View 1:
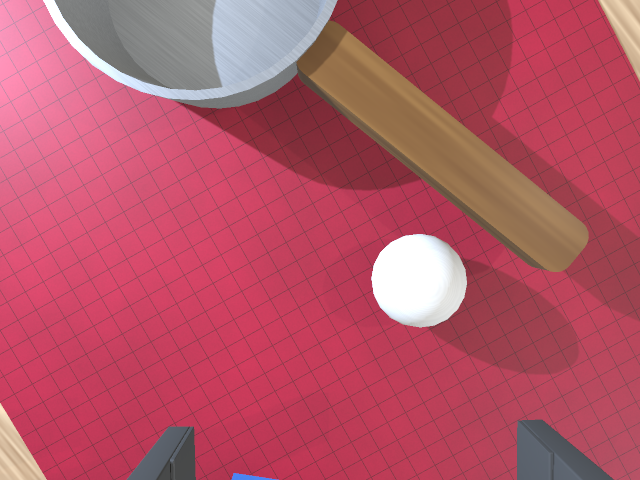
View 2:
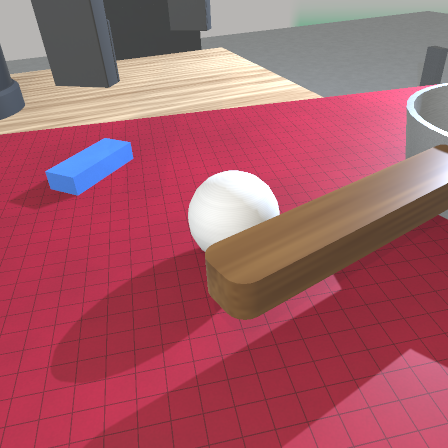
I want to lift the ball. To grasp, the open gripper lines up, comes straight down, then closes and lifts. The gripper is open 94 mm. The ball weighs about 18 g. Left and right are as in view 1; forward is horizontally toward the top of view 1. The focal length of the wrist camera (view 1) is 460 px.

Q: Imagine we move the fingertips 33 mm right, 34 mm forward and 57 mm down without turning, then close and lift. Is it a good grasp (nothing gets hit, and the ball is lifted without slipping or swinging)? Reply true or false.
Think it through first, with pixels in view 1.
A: Open fingertips: [311, 307] and [539, 303]
Their height above the table: 22 mm
Way in: clear.
The fingers overlap it by 16 mm from their tips.
Width at the pads: 36 mm
Once gripped, the pads press on it about 10° from head-on.
Weight: about 18 g
Center of mass: [418, 280], 9 mm horizontally from the middle of where it's gripped
The pads can hold that.
Answer: true

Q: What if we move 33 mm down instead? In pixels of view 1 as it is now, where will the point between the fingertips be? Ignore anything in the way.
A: [348, 410]

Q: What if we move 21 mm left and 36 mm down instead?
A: [290, 406]

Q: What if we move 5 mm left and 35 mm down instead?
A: [334, 408]

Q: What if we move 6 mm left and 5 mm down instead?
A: [336, 448]
